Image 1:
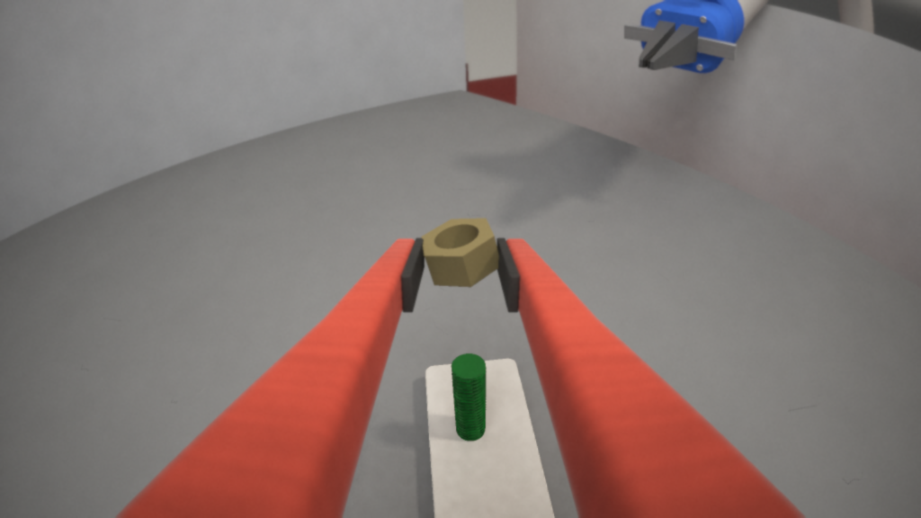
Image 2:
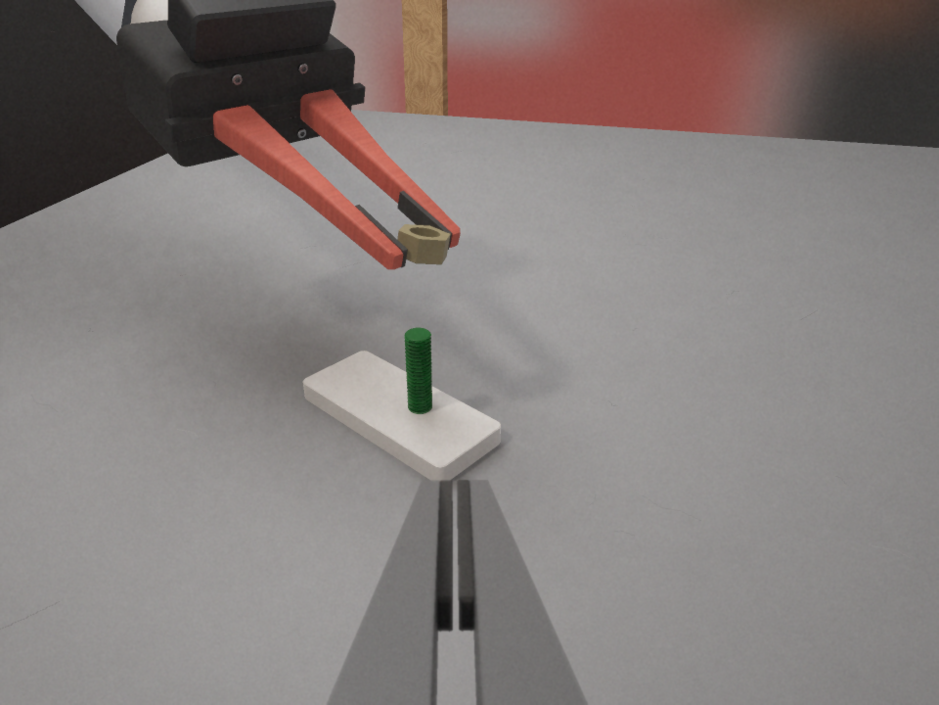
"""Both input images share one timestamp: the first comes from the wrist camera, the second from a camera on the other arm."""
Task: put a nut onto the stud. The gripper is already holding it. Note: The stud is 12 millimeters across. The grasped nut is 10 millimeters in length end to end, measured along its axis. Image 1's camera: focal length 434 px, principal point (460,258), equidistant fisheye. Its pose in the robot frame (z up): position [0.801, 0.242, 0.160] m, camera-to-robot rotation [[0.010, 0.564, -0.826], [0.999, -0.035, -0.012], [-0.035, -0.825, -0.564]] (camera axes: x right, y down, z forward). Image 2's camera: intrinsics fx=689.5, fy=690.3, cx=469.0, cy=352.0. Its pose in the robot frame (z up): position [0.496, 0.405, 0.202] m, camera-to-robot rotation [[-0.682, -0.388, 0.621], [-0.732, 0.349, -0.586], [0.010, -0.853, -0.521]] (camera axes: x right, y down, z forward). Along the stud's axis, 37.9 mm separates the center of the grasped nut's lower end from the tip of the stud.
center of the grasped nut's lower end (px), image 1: (464,266)
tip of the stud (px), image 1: (468,365)
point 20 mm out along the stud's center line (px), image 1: (467,321)
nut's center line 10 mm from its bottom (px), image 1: (456,236)
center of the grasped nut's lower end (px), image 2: (421,256)
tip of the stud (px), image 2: (417,333)
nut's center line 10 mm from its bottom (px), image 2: (424,232)
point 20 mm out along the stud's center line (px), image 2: (416,292)
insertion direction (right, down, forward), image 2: [-0.01, 0.85, 0.52]
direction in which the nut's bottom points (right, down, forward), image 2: [-0.17, 0.89, 0.41]
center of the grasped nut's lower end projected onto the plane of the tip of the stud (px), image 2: (423,336)
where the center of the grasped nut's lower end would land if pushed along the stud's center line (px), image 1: (468,356)

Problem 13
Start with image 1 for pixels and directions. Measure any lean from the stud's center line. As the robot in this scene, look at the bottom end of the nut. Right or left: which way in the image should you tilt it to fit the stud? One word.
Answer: left

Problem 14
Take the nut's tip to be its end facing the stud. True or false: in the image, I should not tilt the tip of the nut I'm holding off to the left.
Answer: False

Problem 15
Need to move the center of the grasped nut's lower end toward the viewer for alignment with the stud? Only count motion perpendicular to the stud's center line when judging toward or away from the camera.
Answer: yes

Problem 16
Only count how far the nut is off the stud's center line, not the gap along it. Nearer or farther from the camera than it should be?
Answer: farther

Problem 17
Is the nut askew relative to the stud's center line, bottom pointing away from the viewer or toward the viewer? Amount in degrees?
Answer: 2° toward

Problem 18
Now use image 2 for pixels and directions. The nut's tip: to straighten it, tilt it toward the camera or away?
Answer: Away, by 6°.

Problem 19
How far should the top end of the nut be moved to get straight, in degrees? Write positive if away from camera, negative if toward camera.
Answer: -6°

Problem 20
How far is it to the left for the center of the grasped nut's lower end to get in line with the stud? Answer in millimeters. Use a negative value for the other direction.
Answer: 2.5
